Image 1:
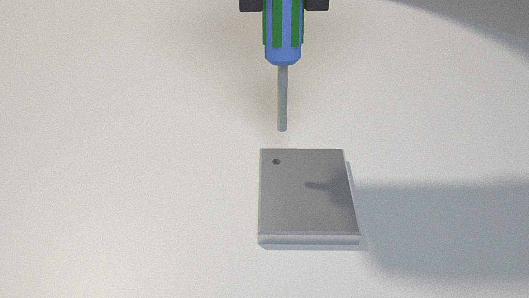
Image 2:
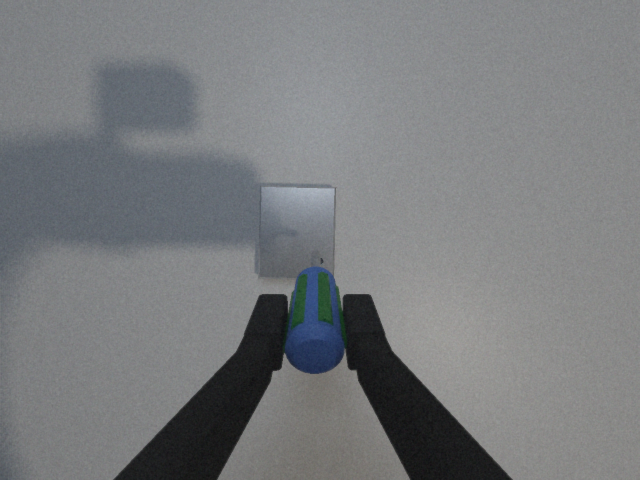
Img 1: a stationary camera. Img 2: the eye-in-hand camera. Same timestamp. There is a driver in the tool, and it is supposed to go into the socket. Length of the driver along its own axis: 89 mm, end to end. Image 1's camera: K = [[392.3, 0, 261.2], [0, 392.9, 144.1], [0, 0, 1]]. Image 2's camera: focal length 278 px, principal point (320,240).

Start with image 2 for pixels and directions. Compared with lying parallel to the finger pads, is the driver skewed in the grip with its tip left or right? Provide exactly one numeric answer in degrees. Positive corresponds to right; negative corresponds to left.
0

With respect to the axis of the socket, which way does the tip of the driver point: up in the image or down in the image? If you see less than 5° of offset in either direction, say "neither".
up

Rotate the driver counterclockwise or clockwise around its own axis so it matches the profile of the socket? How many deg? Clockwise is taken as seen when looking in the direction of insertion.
Unclear from this view: somewhere between 10° clockwise and 21° counterclockwise. A closer look or another angle would help.

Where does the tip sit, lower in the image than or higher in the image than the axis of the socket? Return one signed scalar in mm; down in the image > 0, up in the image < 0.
-7

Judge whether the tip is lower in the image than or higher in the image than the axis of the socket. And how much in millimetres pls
higher, 7 mm
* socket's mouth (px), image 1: (276,161)
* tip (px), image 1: (282,130)
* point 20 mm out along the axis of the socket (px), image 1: (277,137)
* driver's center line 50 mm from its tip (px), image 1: (282,40)
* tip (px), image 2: (315,253)
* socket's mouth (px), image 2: (319,261)
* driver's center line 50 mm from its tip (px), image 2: (315,294)
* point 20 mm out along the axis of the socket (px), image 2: (319,264)
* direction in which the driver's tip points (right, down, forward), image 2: [-0.01, -0.31, 0.95]
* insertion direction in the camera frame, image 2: [0.00, -0.01, 1.00]
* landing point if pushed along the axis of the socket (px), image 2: (316,251)
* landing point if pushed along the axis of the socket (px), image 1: (280,170)

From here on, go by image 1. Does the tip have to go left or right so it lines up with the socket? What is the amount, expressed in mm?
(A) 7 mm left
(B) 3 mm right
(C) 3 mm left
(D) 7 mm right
C

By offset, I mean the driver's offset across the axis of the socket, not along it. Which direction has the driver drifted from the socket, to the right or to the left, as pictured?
It has drifted to the right.
